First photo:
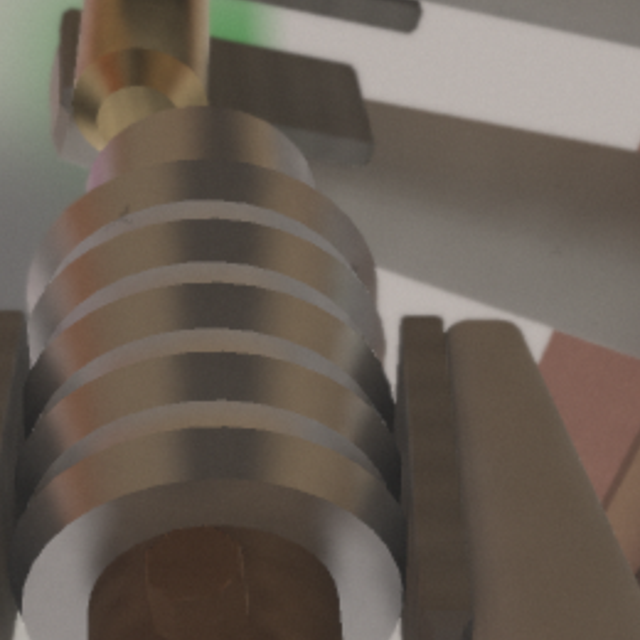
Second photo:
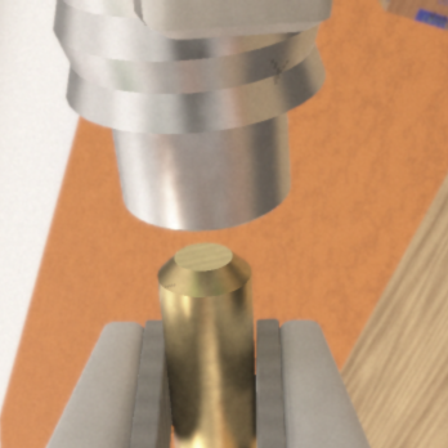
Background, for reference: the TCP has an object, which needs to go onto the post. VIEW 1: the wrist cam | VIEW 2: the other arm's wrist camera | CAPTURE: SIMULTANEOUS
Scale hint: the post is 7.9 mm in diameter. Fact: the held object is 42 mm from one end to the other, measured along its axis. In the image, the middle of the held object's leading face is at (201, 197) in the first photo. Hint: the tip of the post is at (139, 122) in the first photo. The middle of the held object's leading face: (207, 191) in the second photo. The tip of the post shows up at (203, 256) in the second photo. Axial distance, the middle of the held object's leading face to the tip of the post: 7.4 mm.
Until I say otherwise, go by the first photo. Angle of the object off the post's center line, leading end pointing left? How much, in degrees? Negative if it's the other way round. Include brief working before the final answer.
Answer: Leading end at (201, 197)
20 mm back along its center line: (209, 459)
If it were straight, that would be at (197, 447)
The difference has a component of 13.3 px right
At about 21.39 px/mm, that's 13.3 / 21.39 = 0.6 mm
Its tail end leans asin(0.6 / 20) = 2° that way, so its leading end points left
So: 2
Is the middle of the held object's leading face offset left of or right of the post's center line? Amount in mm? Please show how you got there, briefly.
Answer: Leading end at (201, 197), post at (139, 122)
Gap along the axis ≈ 7.4 mm
Pushed straight on, it lands at (202, 123)
Its miss has a component of 63.0 px right
Scale that way ≈ 17.5 px/mm
Offset = 63.0 / 17.5 = 3.6 mm
So: right, 3.6 mm
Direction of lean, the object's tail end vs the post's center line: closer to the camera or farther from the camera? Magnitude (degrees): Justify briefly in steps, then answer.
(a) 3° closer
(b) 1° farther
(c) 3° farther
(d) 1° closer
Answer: If it were straight, the object would be seen about 35° from end-on
It's seen about 38° from end-on
Its tail end leans 38 - 35 = 3° farther from the camera, so its leading end points closer to the camera
So: c
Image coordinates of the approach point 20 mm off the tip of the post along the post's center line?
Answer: (125, 345)
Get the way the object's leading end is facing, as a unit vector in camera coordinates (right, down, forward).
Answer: [-0.09, -0.71, 0.70]
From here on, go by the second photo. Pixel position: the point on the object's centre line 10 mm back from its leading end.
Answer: (193, 59)
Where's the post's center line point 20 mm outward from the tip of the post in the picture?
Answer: (185, 4)
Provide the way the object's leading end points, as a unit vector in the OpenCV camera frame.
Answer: [0.06, 0.79, 0.61]
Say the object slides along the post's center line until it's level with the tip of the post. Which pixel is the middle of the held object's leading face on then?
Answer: (213, 277)
